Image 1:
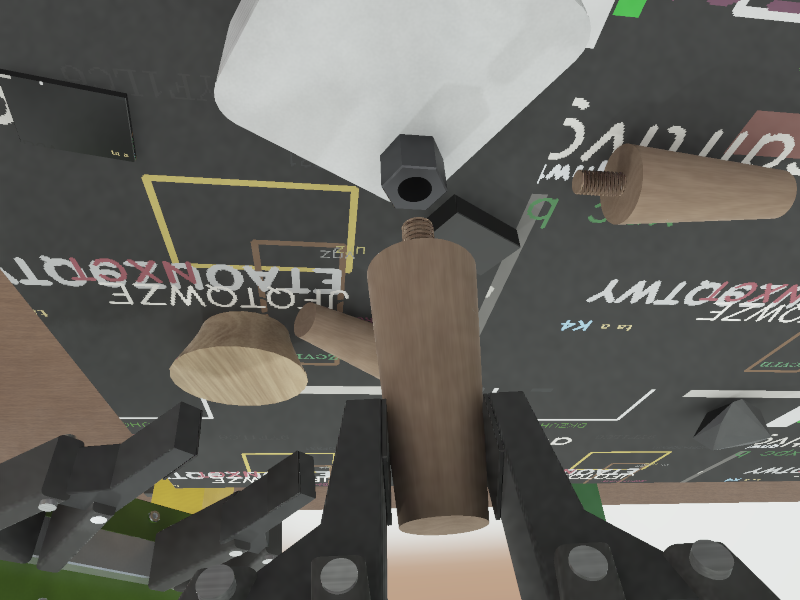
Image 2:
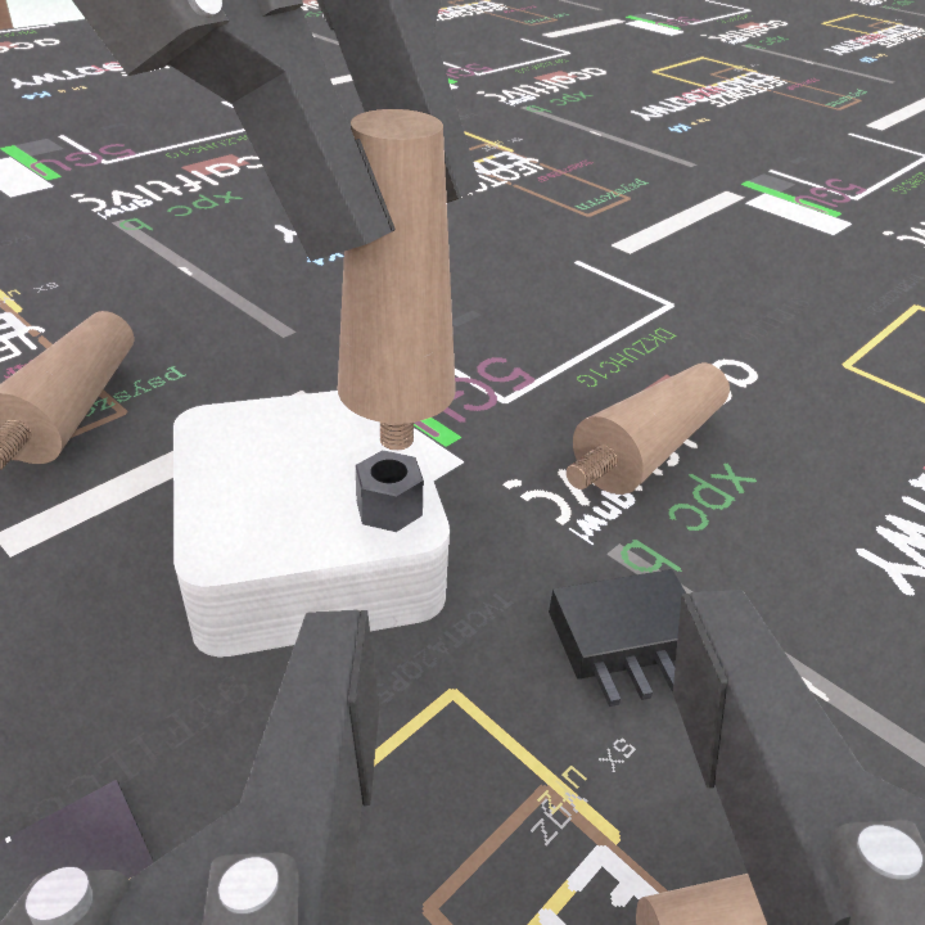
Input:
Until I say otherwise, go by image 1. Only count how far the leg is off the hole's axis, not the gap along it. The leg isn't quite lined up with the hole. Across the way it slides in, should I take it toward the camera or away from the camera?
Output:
toward
